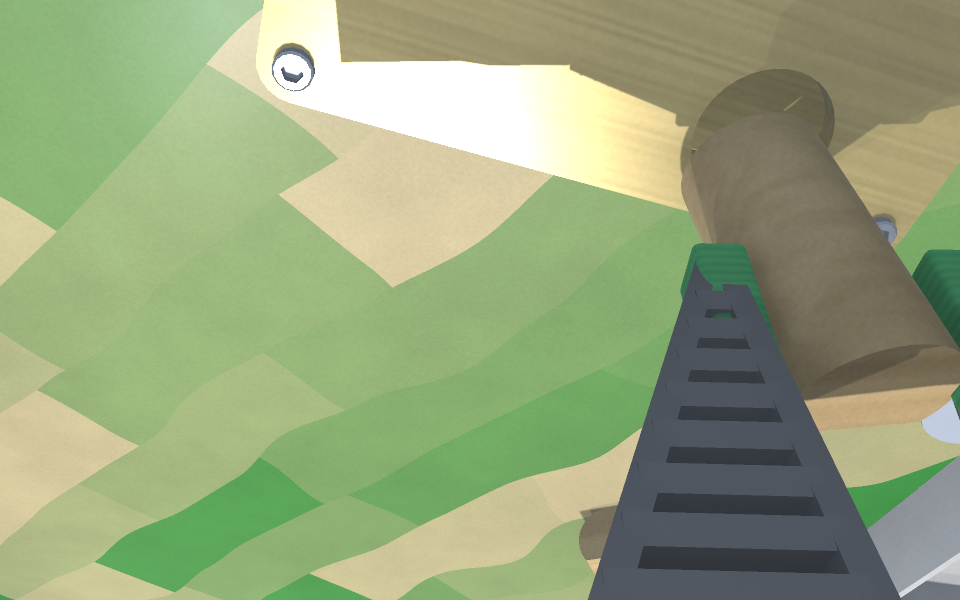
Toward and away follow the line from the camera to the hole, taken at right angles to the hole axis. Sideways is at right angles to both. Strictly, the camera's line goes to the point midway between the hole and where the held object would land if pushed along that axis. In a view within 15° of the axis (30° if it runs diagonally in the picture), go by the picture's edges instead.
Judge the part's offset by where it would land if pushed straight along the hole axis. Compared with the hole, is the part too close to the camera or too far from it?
Too far
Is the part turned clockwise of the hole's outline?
No.
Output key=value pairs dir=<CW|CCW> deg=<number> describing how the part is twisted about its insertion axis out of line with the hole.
dir=CCW deg=16.3
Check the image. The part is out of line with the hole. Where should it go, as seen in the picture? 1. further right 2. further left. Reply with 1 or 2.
1
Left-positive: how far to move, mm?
-4.3 mm
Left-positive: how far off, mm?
4.3 mm
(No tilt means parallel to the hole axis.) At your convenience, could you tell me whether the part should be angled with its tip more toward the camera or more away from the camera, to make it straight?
Away
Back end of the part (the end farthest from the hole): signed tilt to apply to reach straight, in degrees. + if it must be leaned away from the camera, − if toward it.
-12.7°
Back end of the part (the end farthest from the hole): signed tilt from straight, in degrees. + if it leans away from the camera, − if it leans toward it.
12.7°
